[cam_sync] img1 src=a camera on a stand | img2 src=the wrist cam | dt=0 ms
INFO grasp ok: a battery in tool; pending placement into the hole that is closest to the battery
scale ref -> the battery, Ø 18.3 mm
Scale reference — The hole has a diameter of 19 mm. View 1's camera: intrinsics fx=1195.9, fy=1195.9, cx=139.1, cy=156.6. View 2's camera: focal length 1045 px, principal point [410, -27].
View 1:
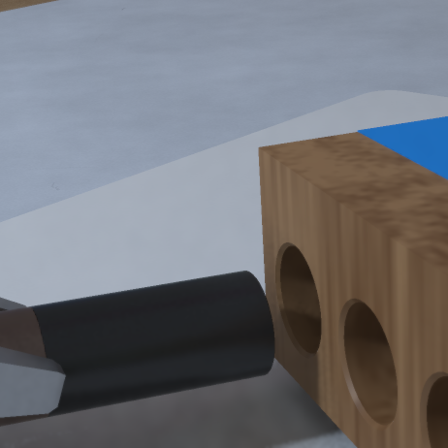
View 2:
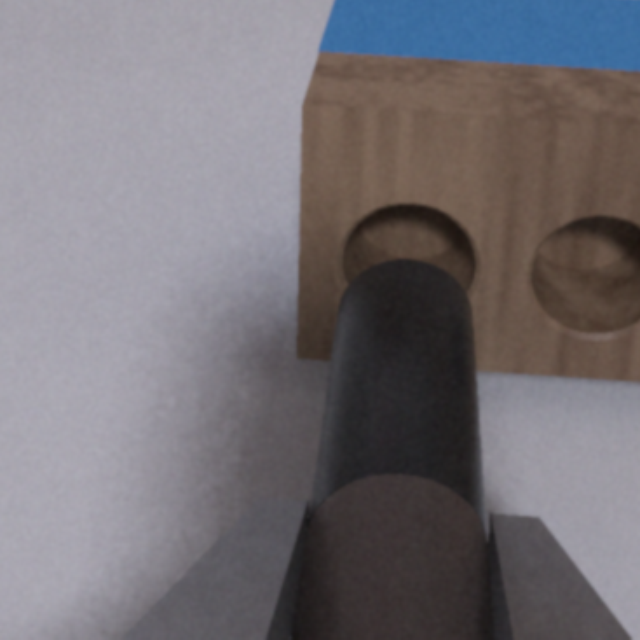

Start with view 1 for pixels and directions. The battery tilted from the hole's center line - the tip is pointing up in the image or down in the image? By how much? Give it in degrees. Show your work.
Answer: Tip at [255, 322]
30 mm back along its center line: [88, 352]
If it were straight, that would be at [87, 354]
The difference has a component of 2.2 px up in the image
At about 6.06 px/mm, that's 2.2 / 6.06 = 0.4 mm
Its back end leans asin(0.4 / 30) = 1° that way, so its tip points down in the image
Final answer: 1° down
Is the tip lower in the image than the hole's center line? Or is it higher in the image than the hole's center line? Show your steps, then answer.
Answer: Tip at [255, 322], hole at [297, 300]
Gap along the axis ≈ 7.9 mm
Pushed straight in, it lands at [297, 314]
Its miss has a component of 14.0 px down in the image
Scale that way ≈ 5.79 px/mm
Offset = 14.0 / 5.79 = 2.4 mm
Final answer: Lower
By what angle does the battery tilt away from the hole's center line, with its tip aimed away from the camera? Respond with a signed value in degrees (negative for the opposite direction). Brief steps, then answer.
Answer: Tip at [255, 322]
30 mm back along its center line: [88, 352]
If it were straight, that would be at [87, 354]
The difference has a component of 0.8 px closer to the camera
At about 1.04 px/mm, that's 0.8 / 1.04 = 0.8 mm
Its back end leans asin(0.8 / 30) = 2° that way, so its tip points farther from the camera
Final answer: 2
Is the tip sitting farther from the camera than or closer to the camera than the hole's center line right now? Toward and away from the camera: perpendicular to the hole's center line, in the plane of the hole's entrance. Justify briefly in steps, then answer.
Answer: View 1: tip at [255, 322], hole at [297, 300]
View 2: tip at [405, 317], hole at [408, 266]
Let g be the gap along the axis, d the offset away from view 1's camera, and s the offset downward in view 1
s ≈ 2.4 mm
In view 1 it looks 7.8 mm out along the axis: 0.94 g + 0.34 d = 7.8
In view 2 it looks 0.0 mm across the axis (right is positive): -0.9 d + 0.44 s = 0.0
Solving: g = 7.9 mm, d = 1.2 mm
Final answer: Farther
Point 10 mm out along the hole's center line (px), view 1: [243, 310]
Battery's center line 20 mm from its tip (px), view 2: [401, 419]
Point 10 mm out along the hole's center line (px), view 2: [405, 309]
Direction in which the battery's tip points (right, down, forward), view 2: [0.02, -0.28, 0.96]
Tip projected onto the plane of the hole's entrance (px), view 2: [407, 283]
